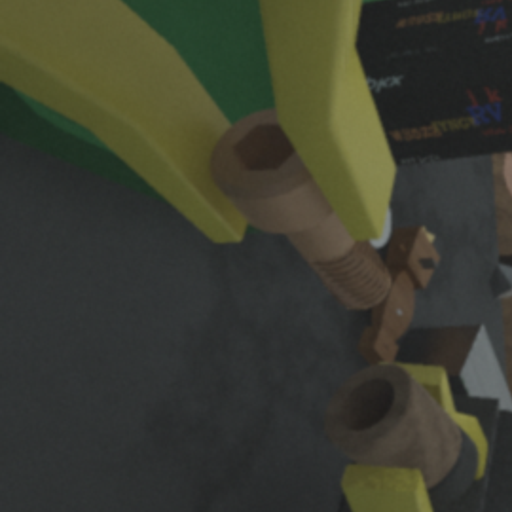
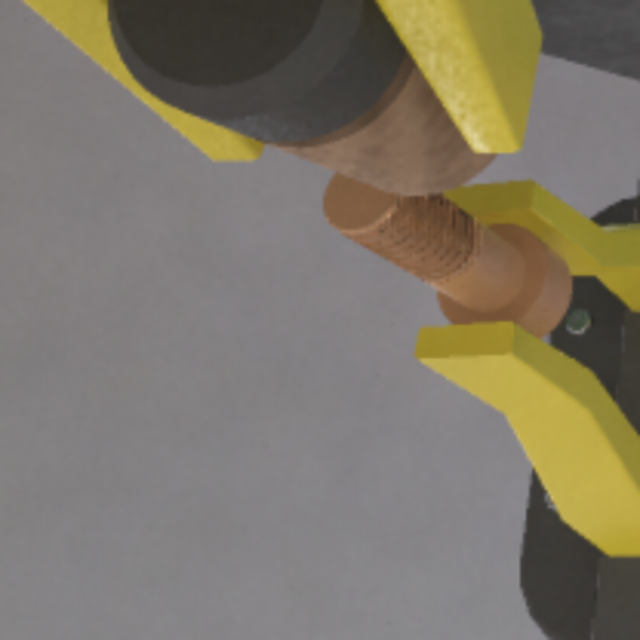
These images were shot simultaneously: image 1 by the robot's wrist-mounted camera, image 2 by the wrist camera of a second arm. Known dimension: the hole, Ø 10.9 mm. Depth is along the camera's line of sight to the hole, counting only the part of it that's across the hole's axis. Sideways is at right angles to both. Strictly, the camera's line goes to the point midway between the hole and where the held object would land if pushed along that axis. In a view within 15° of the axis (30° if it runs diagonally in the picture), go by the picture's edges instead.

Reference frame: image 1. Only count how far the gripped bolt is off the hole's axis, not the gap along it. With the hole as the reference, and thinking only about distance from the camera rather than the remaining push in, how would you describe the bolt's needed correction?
Closer to the camera
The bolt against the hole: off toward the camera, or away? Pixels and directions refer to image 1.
away
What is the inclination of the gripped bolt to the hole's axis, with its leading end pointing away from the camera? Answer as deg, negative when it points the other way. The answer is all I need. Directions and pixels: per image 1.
17
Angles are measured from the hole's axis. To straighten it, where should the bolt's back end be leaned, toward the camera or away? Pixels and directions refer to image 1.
It should be leaned away from the camera.
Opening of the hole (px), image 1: [367, 403]
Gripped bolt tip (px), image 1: [363, 286]
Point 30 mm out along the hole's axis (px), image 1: [252, 301]
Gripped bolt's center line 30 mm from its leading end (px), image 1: [281, 168]
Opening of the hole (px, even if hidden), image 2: [423, 103]
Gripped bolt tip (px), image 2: [361, 191]
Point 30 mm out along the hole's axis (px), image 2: [539, 171]
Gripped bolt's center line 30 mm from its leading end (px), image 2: [507, 287]
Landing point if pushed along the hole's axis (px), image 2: [274, 159]
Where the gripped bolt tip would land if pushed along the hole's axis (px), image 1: [408, 337]
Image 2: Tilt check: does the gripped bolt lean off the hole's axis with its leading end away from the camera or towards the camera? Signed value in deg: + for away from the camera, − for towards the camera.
15
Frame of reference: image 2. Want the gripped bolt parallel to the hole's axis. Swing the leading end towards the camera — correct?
Yes
